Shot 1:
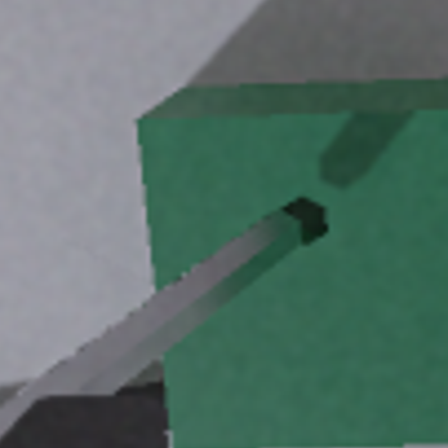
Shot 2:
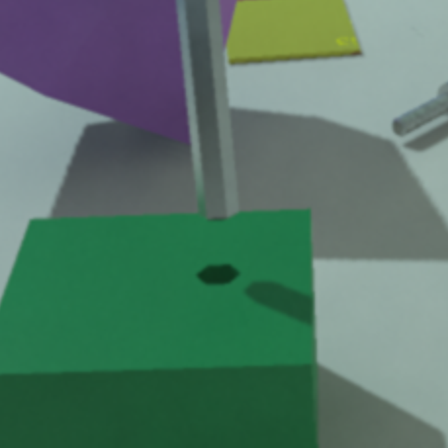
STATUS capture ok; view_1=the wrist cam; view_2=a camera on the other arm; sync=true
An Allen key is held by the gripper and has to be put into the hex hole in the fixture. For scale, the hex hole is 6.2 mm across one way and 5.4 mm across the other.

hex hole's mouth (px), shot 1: (304, 220)
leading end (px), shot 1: (281, 230)
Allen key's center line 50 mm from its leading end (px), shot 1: (92, 373)
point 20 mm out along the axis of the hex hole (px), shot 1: (277, 260)
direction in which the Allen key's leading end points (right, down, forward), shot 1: [0.18, -0.35, 0.92]
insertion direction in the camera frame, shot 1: [0.00, -0.32, 0.95]
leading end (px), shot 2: (219, 215)
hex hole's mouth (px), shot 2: (218, 274)
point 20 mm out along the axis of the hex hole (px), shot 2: (206, 137)
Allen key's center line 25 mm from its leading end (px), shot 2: (200, 24)
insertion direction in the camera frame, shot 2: [0.04, 0.83, 0.55]
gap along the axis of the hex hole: 8 mm
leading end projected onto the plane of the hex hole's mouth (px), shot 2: (223, 269)
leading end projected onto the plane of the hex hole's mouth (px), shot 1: (292, 215)

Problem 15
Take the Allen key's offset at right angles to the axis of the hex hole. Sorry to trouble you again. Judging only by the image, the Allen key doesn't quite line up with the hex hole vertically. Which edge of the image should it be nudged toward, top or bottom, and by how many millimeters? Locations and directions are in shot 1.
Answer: Bottom, 1 mm

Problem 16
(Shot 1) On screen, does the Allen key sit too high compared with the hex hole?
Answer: Yes

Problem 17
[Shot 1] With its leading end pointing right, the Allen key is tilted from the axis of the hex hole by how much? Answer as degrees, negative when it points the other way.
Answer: 10.6

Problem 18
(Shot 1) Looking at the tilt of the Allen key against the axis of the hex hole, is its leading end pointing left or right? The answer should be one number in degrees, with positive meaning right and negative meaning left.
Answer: 10.6

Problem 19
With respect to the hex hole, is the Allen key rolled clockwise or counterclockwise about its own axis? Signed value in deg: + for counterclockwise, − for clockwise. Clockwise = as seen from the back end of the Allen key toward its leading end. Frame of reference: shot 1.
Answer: -1.9

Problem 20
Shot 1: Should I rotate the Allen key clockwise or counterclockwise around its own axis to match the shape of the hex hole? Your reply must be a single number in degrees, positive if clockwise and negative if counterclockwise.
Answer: -1.9

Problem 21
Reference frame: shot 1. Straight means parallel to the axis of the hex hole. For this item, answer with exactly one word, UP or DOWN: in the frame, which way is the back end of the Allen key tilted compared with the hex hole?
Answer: DOWN

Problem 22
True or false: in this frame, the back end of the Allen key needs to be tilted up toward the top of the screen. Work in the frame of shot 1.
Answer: True
